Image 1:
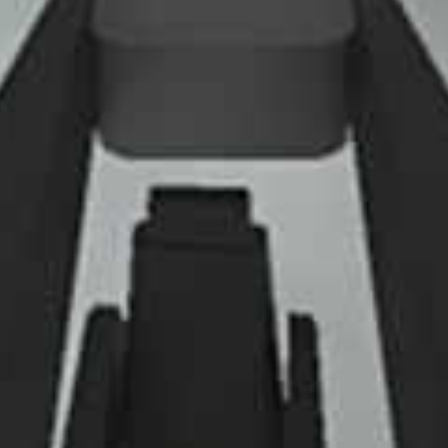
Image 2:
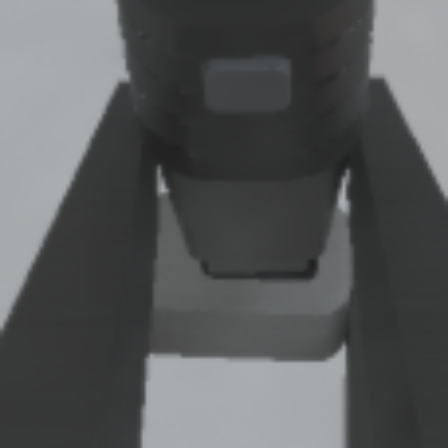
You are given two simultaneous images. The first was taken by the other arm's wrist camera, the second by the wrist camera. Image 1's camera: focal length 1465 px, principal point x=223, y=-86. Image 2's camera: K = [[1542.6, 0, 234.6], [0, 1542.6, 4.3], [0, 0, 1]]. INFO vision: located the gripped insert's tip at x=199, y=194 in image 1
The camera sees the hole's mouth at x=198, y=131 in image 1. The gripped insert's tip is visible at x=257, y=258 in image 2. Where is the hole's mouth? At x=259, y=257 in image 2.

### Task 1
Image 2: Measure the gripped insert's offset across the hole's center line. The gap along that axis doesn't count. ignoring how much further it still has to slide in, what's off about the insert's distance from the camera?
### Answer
it's too close

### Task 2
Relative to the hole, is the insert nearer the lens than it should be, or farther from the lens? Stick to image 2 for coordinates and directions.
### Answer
Nearer

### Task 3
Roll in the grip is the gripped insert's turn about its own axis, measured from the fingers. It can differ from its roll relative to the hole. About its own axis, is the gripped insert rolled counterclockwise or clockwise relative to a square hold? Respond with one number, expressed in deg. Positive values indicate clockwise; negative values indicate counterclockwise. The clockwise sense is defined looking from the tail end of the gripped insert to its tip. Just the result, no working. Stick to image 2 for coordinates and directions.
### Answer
0.0

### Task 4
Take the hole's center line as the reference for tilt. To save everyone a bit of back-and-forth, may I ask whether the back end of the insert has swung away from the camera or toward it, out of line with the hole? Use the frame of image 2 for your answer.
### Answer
Toward

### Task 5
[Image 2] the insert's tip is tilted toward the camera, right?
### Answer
no

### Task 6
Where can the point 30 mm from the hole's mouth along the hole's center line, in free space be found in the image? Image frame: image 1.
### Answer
x=200, y=331

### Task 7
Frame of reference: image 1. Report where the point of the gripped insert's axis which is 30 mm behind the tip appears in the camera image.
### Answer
x=202, y=395

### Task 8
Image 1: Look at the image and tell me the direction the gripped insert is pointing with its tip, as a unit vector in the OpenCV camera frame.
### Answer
[-0.01, -0.89, -0.45]

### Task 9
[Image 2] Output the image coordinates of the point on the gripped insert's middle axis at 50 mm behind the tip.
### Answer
x=247, y=28

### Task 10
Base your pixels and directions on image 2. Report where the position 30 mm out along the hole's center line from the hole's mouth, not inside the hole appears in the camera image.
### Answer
x=257, y=131

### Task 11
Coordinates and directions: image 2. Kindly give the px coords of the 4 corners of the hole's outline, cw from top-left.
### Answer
x=206, y=237, x=314, y=241, x=314, y=278, x=203, y=273

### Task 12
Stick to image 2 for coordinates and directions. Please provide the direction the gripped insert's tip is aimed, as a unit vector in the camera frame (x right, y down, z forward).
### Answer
[0.03, 0.54, 0.84]

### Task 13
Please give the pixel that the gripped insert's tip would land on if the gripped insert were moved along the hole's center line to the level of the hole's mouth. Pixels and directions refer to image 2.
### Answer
x=258, y=281

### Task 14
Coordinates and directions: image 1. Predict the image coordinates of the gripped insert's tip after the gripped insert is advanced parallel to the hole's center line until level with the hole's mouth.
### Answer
x=198, y=149
